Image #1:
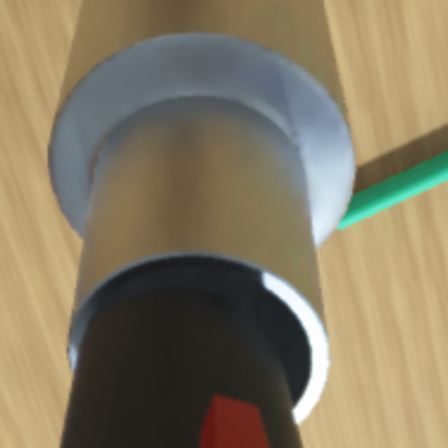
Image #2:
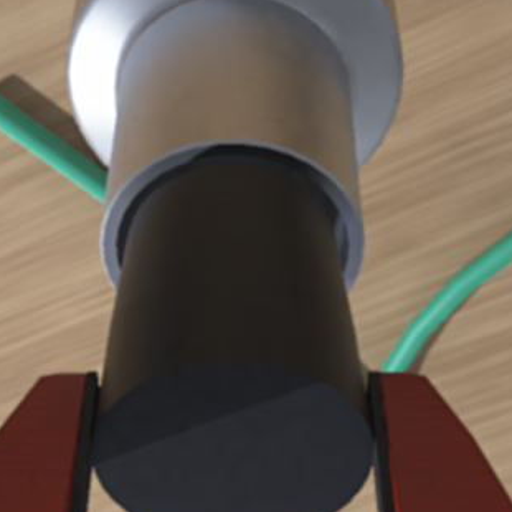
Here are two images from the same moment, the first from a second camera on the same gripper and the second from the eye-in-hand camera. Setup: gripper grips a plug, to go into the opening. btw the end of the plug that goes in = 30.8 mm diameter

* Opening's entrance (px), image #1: (197, 359)
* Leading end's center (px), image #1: (177, 368)
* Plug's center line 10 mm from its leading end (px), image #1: (179, 430)
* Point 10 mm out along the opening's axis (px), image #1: (196, 420)
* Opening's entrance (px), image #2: (232, 252)
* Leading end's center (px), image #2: (231, 247)
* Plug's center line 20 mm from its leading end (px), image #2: (232, 355)
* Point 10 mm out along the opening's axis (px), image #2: (231, 300)
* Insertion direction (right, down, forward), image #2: [0.01, -0.71, 0.71]
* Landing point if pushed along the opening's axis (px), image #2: (231, 237)
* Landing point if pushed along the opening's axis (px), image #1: (178, 355)

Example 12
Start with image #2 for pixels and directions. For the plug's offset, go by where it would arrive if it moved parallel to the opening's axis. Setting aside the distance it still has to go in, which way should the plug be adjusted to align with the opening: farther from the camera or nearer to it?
Farther

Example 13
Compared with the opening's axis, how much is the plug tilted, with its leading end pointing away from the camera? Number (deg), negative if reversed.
-3

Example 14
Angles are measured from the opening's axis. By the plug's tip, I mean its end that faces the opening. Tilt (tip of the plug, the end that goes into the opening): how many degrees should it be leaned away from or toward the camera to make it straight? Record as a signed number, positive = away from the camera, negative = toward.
3°

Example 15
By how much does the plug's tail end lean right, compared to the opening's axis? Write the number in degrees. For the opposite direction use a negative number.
1
